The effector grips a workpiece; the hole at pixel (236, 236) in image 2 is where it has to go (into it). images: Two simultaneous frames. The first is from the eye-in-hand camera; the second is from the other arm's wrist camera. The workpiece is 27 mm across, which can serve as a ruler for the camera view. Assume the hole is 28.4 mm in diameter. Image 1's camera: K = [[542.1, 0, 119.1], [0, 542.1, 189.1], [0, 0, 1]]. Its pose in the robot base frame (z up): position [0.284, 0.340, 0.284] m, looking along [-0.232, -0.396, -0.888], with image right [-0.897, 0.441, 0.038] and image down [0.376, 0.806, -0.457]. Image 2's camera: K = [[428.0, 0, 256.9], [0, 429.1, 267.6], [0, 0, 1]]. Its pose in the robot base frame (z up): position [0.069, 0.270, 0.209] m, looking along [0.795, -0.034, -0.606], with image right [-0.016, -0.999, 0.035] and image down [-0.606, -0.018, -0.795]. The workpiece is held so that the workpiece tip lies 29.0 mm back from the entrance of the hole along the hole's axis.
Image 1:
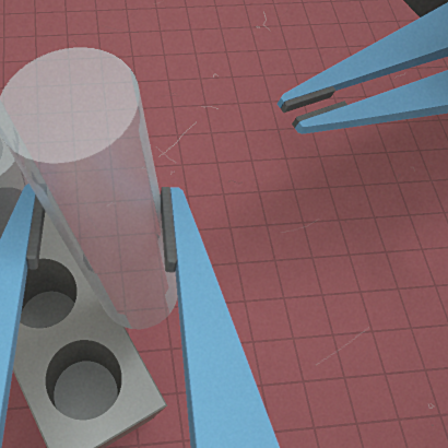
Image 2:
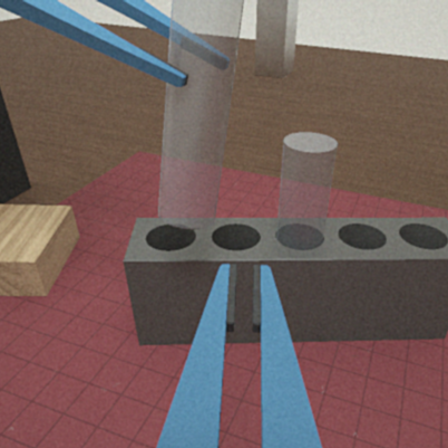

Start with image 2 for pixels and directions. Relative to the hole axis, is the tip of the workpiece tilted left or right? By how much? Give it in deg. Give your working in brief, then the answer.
Tip at (186, 218)
50 mm back along its center line: (197, 109)
If it were straight, that would be at (178, 112)
The difference has a component of 18.1 px right
At about 2.42 px/mm, that's 18.1 / 2.42 = 7.5 mm
Its back end leans asin(7.5 / 50) = 9° that way, so its tip points left
So: Left, 9°

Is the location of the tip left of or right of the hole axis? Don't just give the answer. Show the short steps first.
Tip at (186, 218), hole at (236, 236)
Gap along the axis ≈ 29.0 mm
Pushed straight in, it lands at (190, 266)
Its miss has a component of 46.7 px left
Scale that way ≈ 1.83 px/mm
Offset = 46.7 / 1.83 = 25.5 mm
So: Left

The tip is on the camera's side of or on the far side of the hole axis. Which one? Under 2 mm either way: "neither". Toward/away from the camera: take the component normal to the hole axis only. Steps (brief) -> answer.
Image 2: tip at (186, 218), hole at (236, 236)
Image 1: tip at (139, 291), hole at (41, 292)
Let g be the gap along the axis, d the offset away from image 2's camera, and s the offset to the right in image 2
s ≈ -25.5 mm
In image 2 it looks 8.3 mm out along the axis: 0.84 g + 0.55 d + 0.03 s = 8.3
In image 1 it looks 31.8 mm across the axis (right is positive): -0.98 d - 0.18 s = 31.8
Solving: g = 29.0 mm, d = -27.8 mm
So: Camera's side

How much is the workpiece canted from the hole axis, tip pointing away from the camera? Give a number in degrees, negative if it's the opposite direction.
-8
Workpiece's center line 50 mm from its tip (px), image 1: (114, 227)
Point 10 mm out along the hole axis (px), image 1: (38, 284)
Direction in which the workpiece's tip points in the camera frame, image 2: [-0.17, 0.87, 0.47]
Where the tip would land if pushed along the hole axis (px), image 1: (134, 312)

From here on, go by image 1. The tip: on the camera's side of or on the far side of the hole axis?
Camera's side

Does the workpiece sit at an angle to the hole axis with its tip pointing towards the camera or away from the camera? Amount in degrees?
Towards, 4°

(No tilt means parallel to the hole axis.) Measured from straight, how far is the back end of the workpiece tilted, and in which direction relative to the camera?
4°, away from the camera
